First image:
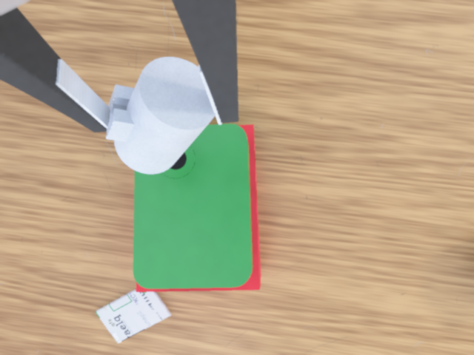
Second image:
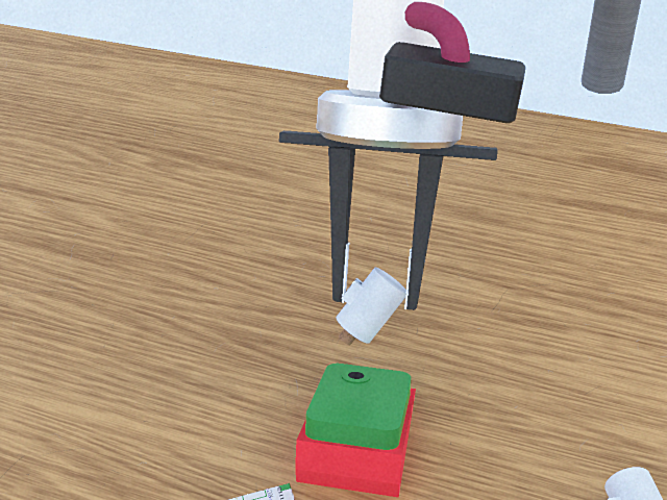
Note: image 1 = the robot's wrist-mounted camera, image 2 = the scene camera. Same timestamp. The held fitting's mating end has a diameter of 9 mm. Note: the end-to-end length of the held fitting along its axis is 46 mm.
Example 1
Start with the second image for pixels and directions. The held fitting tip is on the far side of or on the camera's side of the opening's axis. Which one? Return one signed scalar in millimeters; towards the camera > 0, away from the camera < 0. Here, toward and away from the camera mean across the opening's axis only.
+0.4

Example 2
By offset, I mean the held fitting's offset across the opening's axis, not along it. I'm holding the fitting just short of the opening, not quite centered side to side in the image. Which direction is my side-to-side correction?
Rightward.

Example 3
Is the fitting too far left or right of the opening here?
left

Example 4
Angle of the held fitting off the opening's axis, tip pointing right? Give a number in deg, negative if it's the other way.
-33.6

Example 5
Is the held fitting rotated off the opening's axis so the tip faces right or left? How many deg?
33.6° left

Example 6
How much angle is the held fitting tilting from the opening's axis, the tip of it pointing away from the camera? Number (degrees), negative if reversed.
-7.8

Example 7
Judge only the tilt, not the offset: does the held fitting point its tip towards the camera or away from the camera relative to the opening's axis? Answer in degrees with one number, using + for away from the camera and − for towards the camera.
-7.8

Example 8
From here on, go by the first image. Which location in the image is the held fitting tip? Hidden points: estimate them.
[142, 152]

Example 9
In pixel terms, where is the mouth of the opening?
[175, 159]

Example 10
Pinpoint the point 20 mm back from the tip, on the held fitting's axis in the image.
[156, 130]

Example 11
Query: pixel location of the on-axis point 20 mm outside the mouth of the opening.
[164, 149]

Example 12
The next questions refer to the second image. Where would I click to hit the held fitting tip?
[344, 340]

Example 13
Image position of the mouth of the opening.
[356, 375]

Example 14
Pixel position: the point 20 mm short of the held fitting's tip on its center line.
[364, 314]

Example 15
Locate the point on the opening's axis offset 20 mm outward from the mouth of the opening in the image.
[358, 345]

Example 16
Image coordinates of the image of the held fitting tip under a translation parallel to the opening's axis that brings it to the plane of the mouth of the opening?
[342, 374]

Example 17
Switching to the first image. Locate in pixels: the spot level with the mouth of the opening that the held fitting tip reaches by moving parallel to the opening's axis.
[158, 163]

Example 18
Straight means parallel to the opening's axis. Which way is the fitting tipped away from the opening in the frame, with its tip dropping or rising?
dropping

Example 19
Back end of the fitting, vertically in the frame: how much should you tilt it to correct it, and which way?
11.8°, down
